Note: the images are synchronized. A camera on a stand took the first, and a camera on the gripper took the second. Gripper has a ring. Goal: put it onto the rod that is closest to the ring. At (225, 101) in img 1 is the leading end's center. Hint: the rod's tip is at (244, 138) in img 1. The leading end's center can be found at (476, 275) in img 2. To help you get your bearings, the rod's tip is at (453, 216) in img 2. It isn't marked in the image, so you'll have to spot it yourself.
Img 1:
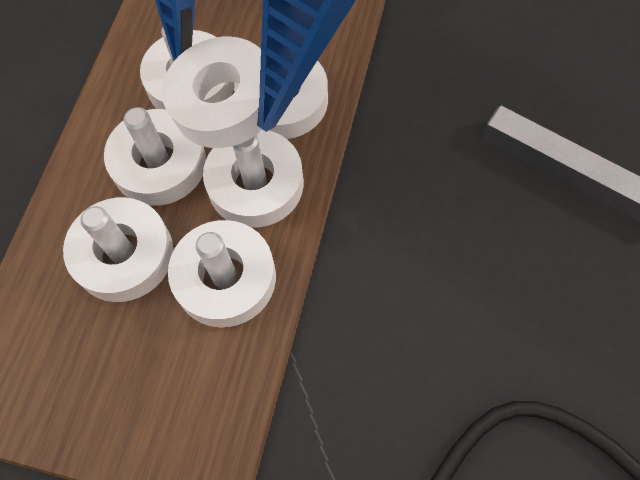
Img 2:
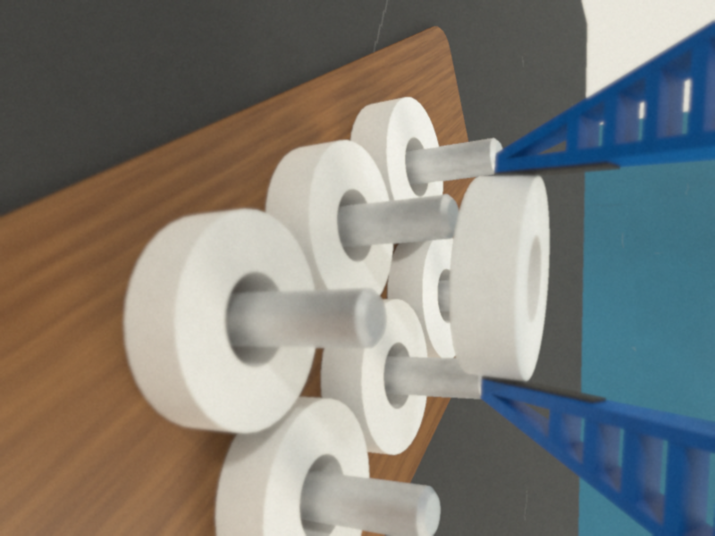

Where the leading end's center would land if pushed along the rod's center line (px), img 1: (228, 111)
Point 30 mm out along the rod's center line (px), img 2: (620, 200)
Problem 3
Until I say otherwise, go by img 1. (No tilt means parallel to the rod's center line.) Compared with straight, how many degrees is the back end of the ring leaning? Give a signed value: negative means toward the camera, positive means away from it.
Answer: +2°
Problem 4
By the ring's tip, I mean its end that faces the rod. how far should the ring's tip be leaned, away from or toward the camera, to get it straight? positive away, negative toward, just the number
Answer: +2°
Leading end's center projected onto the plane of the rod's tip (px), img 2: (448, 276)
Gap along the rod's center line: 5.5 mm
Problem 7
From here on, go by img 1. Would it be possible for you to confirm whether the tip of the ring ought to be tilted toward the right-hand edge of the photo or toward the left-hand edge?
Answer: It ought to be tilted toward the left-hand edge.
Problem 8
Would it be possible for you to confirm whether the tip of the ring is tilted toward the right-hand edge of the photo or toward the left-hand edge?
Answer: It is tilted toward the right-hand edge.
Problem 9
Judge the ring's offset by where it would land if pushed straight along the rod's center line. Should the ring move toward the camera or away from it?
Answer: toward
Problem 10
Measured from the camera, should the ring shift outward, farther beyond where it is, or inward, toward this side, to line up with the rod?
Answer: Inward
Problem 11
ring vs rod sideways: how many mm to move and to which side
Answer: 2.8 mm, right
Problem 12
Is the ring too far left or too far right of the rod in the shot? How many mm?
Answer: Left, 2.8 mm
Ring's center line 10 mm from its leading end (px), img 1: (216, 82)
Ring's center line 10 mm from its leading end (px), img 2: (532, 278)
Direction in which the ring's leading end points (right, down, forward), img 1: [0.16, 0.39, 0.91]
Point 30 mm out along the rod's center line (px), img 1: (230, 83)
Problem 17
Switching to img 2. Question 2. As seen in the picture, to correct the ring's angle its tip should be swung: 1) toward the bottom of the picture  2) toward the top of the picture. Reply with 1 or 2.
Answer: 1
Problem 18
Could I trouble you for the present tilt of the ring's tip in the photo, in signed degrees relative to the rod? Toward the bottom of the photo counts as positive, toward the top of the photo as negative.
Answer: -6°
